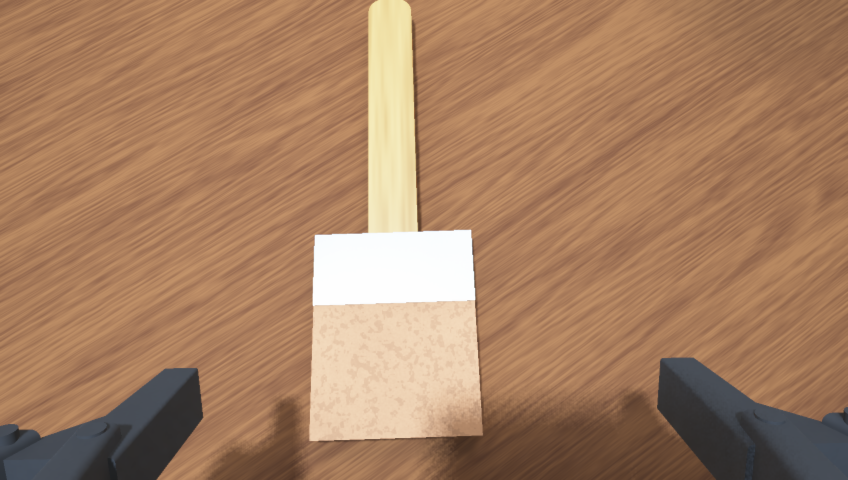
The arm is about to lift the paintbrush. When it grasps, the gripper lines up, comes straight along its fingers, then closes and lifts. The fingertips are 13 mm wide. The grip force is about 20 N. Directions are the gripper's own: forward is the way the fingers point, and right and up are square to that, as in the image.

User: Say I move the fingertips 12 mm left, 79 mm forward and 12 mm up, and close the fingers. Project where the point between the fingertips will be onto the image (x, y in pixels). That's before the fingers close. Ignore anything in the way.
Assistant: (393, 255)

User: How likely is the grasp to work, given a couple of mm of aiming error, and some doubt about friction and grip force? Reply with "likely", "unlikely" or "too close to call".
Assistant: too close to call

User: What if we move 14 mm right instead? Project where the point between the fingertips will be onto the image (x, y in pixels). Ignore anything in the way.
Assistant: (492, 387)

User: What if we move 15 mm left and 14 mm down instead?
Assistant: (365, 446)
